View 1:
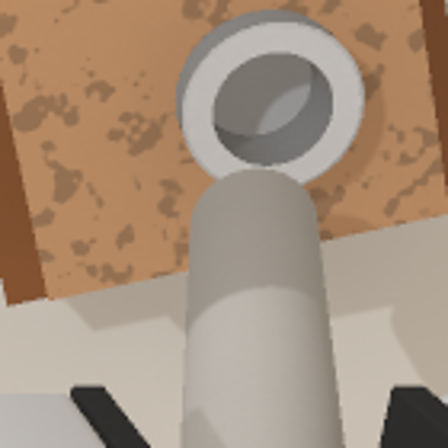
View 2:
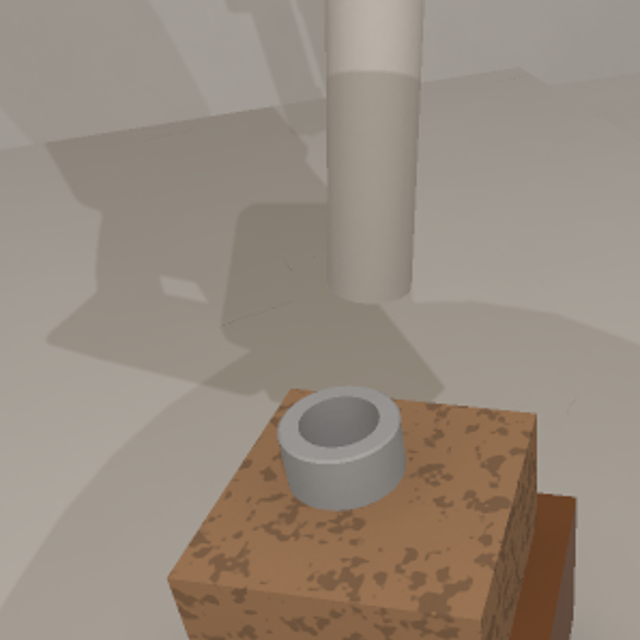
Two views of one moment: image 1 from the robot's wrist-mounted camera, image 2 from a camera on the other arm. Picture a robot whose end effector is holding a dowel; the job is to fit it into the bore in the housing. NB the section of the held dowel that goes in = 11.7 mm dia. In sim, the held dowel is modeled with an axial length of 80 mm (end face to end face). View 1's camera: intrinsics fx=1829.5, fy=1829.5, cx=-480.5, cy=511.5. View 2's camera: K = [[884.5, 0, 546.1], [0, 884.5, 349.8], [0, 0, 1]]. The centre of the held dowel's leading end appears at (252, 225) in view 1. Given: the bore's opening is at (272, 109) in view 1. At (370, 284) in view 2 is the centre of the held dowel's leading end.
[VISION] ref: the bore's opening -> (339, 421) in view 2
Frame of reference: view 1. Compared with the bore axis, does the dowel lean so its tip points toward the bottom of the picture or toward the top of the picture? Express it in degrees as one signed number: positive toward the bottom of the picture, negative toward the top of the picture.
-7

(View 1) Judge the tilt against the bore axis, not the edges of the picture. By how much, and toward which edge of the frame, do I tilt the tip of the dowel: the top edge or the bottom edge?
7° toward the bottom edge

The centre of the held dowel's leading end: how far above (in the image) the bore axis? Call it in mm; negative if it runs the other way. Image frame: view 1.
-8

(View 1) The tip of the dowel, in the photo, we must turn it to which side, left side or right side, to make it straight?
left

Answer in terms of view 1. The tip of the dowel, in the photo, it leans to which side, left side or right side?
right
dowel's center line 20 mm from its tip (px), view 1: (255, 302)
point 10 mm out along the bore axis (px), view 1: (284, 127)
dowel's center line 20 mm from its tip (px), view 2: (372, 147)
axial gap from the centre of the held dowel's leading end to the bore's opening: 21 mm
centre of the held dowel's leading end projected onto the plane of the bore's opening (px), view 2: (385, 398)
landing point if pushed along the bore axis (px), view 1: (232, 179)

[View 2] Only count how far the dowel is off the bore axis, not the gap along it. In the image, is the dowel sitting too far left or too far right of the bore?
Right

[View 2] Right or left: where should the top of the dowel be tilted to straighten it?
left

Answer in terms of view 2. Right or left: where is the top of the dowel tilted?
right
